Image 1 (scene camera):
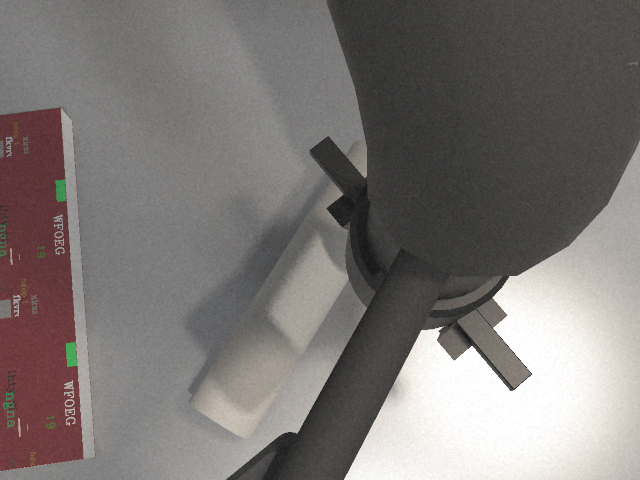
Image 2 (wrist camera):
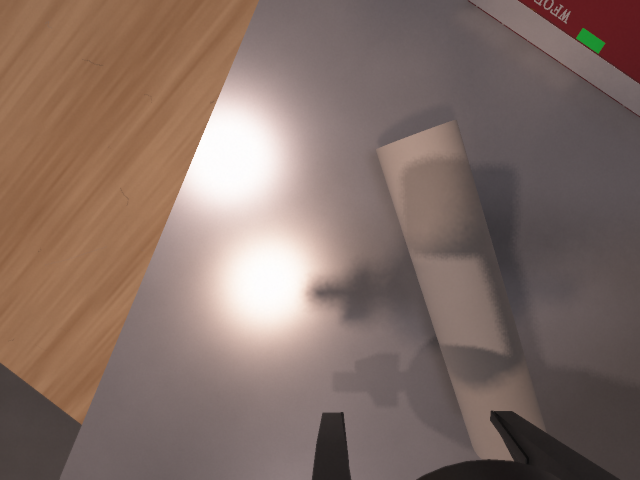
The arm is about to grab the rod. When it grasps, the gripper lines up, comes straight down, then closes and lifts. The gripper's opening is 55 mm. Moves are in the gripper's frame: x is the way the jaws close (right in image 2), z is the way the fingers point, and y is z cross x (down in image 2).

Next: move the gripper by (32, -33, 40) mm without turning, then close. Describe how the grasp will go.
It's held firmly, and lifts cleanly.

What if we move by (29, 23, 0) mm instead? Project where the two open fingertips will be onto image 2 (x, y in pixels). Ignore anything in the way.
(419, 469) and (562, 467)

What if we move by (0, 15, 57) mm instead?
(336, 375) and (439, 374)
